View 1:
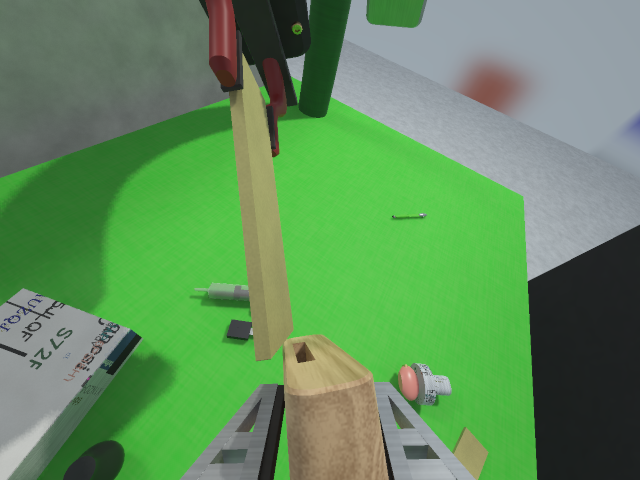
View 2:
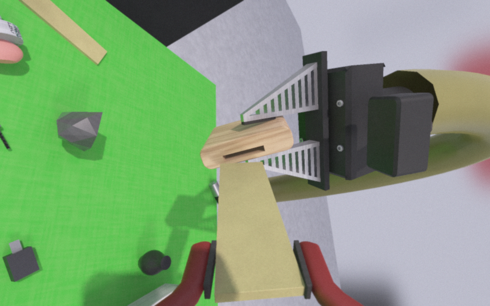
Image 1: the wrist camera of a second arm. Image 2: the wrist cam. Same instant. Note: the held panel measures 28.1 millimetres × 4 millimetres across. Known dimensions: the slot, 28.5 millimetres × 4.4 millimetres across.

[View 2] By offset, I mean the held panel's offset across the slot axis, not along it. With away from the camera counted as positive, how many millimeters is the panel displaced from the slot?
7.6 mm
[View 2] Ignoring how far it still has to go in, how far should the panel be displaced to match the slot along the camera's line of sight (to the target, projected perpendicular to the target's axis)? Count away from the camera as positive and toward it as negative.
-7.6 mm
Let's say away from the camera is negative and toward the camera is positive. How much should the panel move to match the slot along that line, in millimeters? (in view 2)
+7.6 mm
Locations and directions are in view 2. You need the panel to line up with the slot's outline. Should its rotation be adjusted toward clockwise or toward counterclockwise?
It should be adjusted toward counterclockwise.
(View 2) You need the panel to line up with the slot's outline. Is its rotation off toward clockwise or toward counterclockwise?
It's off toward clockwise.
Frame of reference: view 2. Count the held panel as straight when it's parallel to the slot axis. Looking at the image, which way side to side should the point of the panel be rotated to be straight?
Right
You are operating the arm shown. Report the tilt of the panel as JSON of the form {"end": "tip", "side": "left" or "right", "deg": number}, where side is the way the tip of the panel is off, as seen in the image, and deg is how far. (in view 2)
{"end": "tip", "side": "left", "deg": 6}
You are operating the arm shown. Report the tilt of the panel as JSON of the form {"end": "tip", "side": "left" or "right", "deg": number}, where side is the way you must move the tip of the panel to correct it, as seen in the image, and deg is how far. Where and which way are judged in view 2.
{"end": "tip", "side": "right", "deg": 6}
